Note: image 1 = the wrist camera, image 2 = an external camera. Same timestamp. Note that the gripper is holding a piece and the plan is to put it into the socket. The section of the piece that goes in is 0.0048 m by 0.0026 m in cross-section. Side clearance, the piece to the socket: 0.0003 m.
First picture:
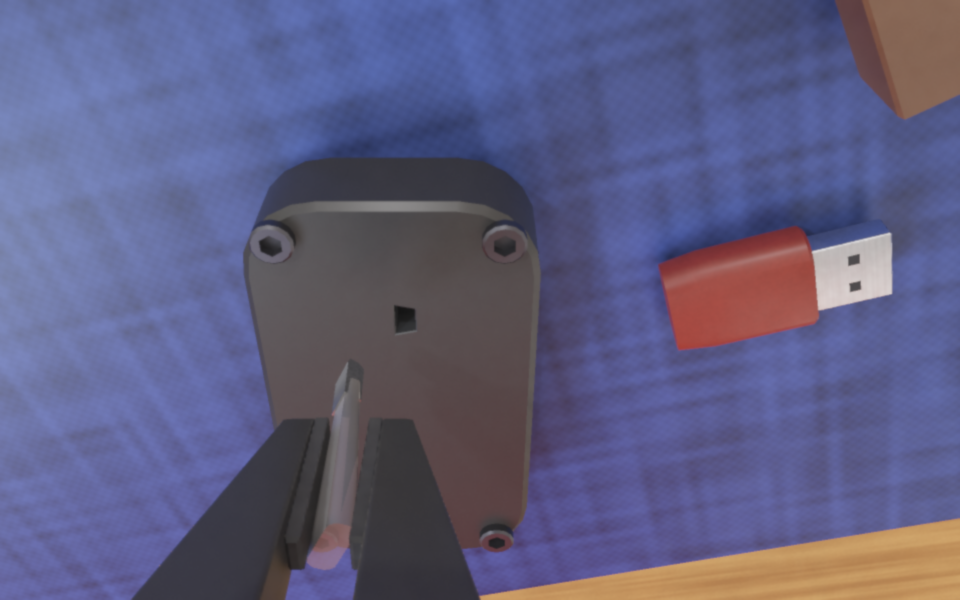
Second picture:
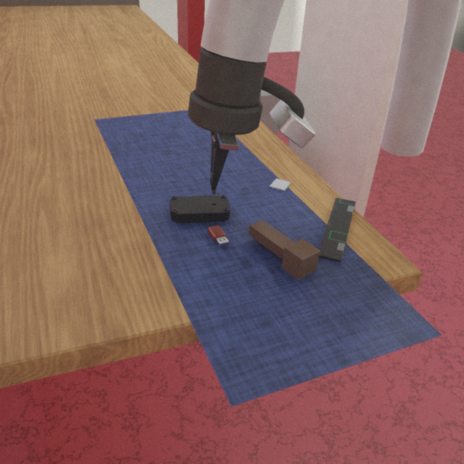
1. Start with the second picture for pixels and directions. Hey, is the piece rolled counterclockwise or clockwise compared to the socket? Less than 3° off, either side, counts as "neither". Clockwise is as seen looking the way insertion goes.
Clockwise

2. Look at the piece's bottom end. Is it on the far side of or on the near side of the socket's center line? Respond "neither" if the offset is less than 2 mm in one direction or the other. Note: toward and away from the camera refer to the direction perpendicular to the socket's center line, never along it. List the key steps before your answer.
The second picture: leading end at (213, 194), socket at (213, 204)
The first picture: leading end at (351, 366), socket at (405, 320)
Let g be the gap along the axis, d the offset away from the second picture's camera, and s the offset to the right in the second picture
s ≈ -0.6 mm
In the second picture it looks 12.6 mm out along the axis: 0.86 g + 0.51 d = 12.6
In the first picture it looks -6.8 mm across the axis (right is positive): -1.0 d - 0.01 s = -6.8
Solving: g = 10.6 mm, d = 6.8 mm
Final answer: Far side

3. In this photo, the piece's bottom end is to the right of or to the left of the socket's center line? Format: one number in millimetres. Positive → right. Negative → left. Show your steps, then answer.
Leading end at (213, 194), socket at (213, 204)
Gap along the axis ≈ 10.6 mm
Pushed straight in, it lands at (213, 201)
Its miss has a component of 0.5 px left
Scale that way ≈ 0.77 px/mm
Offset = 0.5 / 0.77 = 0.6 mm
Final answer: -0.6

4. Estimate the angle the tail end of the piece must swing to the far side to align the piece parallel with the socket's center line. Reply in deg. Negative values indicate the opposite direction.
+2

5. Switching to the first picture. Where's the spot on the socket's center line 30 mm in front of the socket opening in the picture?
(389, 471)

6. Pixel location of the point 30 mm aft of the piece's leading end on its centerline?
(331, 543)

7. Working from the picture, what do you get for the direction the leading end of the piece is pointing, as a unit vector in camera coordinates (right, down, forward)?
[-0.04, -0.60, 0.80]

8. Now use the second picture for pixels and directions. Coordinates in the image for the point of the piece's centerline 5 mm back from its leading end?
(213, 191)

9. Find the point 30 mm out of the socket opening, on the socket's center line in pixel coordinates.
(214, 183)

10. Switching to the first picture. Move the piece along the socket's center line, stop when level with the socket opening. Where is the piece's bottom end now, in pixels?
(359, 319)
